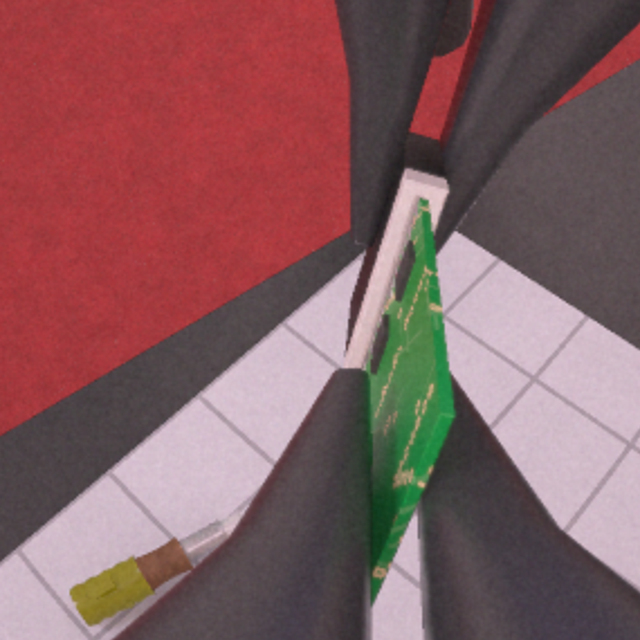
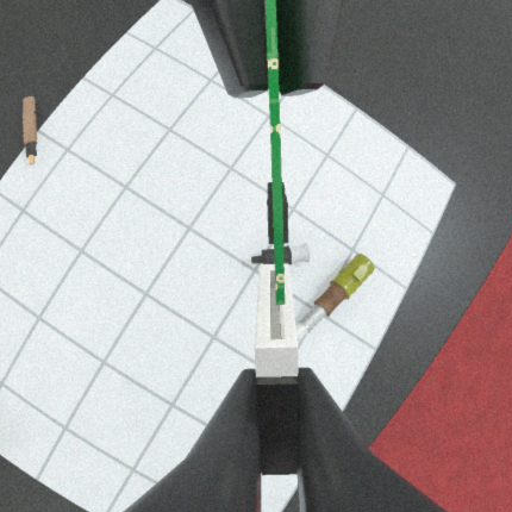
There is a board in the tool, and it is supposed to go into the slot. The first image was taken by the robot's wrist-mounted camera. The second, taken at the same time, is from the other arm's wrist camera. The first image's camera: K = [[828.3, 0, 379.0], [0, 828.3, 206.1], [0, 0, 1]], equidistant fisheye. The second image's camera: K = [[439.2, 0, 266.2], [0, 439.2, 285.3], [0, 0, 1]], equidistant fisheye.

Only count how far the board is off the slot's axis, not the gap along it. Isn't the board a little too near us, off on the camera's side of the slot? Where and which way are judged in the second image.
Yes
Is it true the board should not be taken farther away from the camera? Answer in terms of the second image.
No
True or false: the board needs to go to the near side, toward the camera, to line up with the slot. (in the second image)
False
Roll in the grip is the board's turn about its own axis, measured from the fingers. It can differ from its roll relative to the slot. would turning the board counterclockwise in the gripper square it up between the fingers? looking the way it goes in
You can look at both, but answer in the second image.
yes
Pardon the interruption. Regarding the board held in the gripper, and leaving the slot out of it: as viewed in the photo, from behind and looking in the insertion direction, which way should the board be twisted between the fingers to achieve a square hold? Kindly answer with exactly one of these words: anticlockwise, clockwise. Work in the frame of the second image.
anticlockwise
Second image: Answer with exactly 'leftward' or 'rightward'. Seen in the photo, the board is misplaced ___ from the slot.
rightward
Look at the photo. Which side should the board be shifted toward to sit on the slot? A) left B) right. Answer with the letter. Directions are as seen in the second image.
A
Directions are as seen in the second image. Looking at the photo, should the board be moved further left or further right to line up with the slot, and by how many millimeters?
Further left, 1.0 mm
